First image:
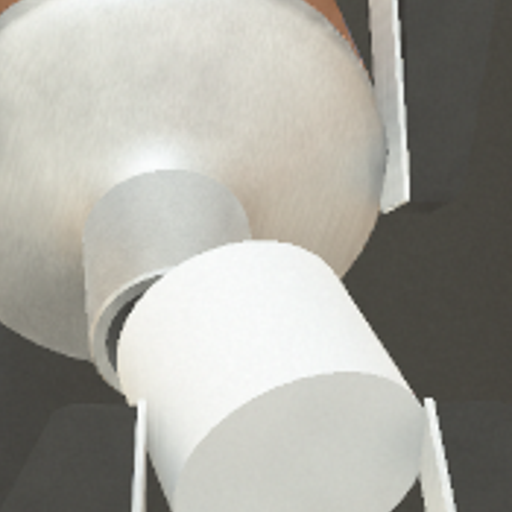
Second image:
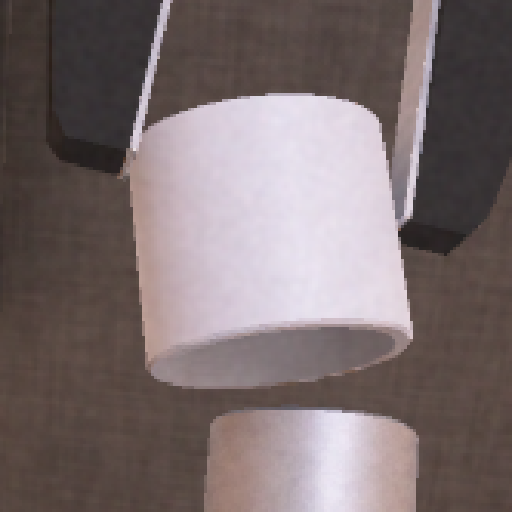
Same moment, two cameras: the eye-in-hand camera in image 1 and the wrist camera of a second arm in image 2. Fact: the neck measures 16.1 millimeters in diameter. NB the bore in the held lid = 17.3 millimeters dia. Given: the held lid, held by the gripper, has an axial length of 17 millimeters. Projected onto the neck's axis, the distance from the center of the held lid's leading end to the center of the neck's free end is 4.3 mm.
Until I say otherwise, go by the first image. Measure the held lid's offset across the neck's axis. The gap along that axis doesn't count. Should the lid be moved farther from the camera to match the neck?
Yes

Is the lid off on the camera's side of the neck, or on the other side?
the camera's side

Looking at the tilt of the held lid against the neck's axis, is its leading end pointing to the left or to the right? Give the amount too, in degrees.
Left, 11°

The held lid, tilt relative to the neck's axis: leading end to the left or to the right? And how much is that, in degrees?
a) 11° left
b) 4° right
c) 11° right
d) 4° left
a

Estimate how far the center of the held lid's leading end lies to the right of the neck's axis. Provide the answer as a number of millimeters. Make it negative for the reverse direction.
+4

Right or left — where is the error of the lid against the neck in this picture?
Right
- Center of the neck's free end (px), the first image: (181, 341)
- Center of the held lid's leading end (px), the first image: (232, 337)
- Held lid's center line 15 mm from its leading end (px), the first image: (294, 456)
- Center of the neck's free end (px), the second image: (314, 430)
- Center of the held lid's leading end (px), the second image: (281, 358)
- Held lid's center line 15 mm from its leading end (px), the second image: (257, 171)
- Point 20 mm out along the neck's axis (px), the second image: (328, 189)
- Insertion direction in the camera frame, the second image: [-0.09, 0.92, -0.38]
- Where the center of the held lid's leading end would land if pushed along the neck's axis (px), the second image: (277, 415)
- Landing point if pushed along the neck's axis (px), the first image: (226, 306)
